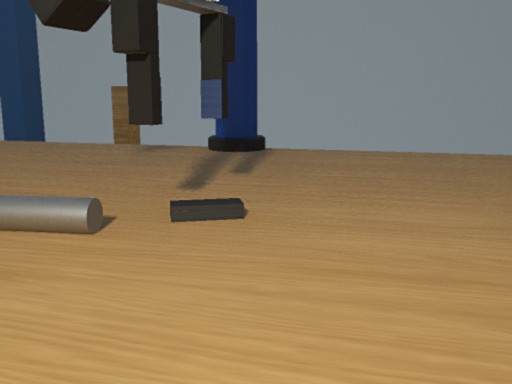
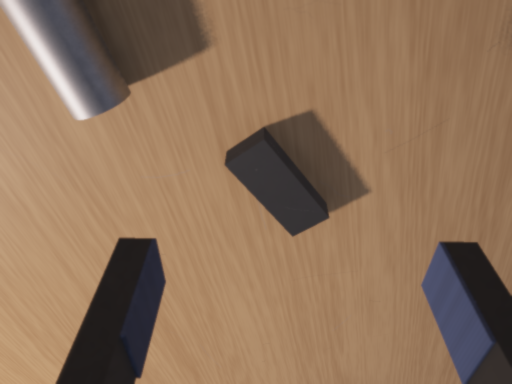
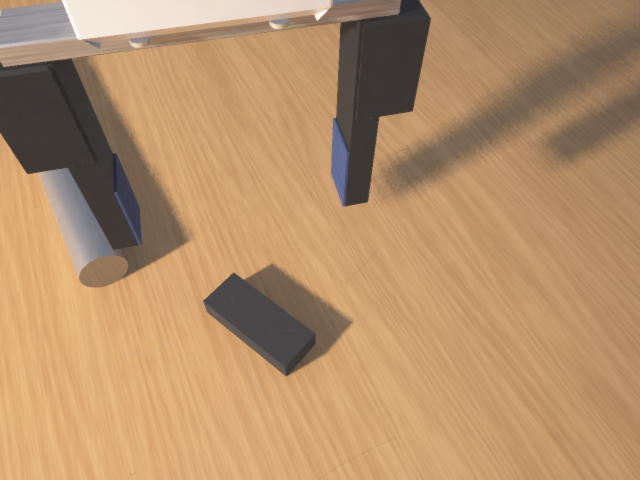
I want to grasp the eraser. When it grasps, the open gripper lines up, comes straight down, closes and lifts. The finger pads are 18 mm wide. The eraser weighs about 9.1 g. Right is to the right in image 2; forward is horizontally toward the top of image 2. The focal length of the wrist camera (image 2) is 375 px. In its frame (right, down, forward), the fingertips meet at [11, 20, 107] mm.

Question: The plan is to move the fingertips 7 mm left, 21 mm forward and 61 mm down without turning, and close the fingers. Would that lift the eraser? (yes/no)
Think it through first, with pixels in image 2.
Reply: Open fingertips: [169, 102] and [370, 103]
Their height above the table: 7 mm
Way in: clear.
Between the pads: nothing. They close 4 mm to the side of it.
Answer: no

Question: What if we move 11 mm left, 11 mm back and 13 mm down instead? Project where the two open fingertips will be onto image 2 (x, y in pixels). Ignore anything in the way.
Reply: [141, 254] and [372, 257]

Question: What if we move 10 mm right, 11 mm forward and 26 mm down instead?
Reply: [205, 175] and [442, 178]

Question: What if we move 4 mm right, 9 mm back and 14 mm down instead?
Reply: [187, 246] and [418, 249]

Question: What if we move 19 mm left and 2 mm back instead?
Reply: [99, 265] and [362, 269]
